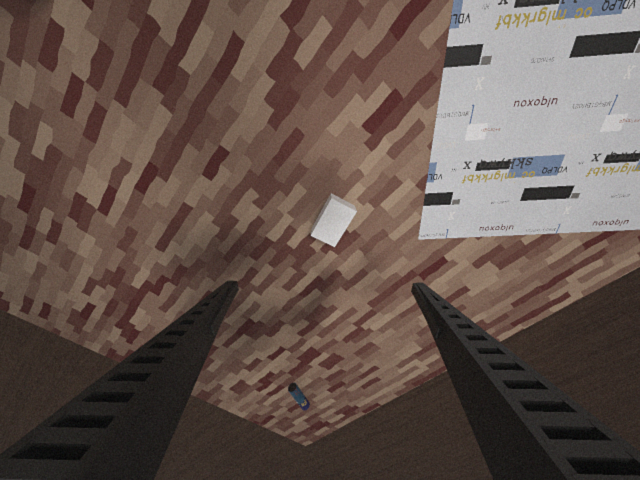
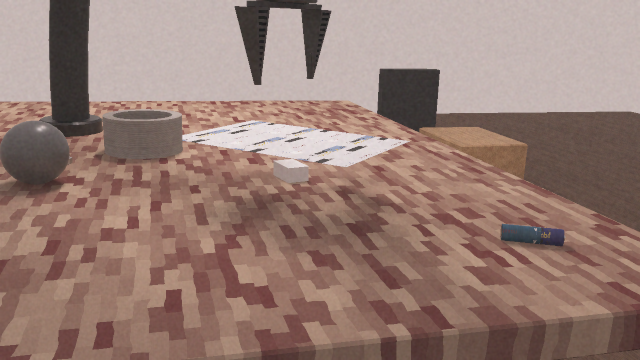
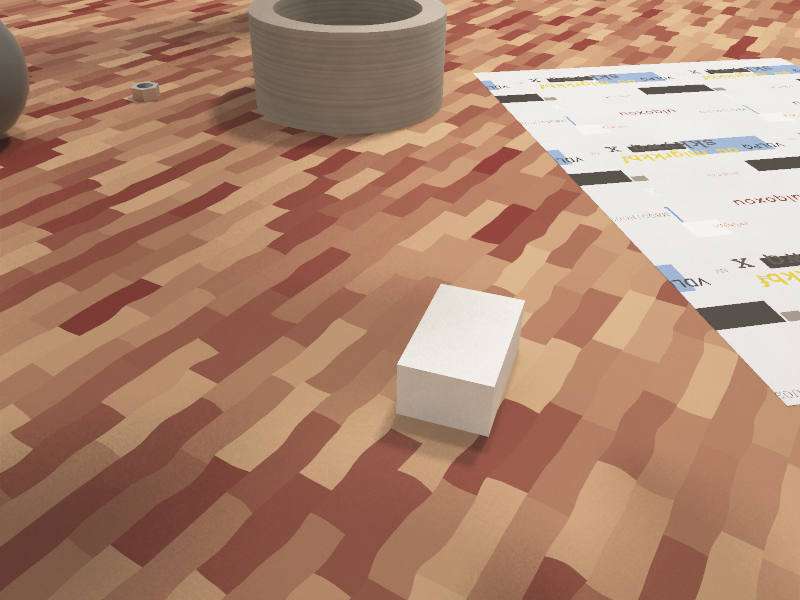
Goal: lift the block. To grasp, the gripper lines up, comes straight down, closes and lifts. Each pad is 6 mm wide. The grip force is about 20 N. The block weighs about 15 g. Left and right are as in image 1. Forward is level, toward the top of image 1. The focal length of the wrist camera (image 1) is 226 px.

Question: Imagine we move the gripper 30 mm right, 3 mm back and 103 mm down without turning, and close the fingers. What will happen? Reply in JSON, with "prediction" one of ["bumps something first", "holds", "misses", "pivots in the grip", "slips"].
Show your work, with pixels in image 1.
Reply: Open fingertips: [309, 218] and [406, 218]
Their height above the table: 7 mm
Way in: clear.
The fingers overlap it by 10 mm from their tips.
Width at the pads: 27 mm
Once gripped, the pads press on it about 15° from head-on.
Weight: about 15 g
Center of mass: [332, 220], 1 mm horizontally from the middle of where it's gripped
The pads can hold that.
Answer: {"prediction": "holds"}

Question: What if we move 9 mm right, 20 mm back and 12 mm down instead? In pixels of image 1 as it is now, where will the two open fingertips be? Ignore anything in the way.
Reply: [265, 299] and [414, 300]

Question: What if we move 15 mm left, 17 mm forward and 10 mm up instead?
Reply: [192, 268] and [393, 270]

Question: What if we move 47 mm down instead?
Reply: [261, 243] and [388, 244]

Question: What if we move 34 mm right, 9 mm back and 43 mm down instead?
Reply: [308, 258] and [436, 259]

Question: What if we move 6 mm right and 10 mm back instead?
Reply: [252, 300] and [419, 302]

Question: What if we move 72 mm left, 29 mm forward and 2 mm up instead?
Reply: [74, 234] and [266, 235]

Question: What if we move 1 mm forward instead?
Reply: [238, 283] and [412, 285]

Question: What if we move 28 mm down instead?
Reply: [253, 257] and [396, 258]
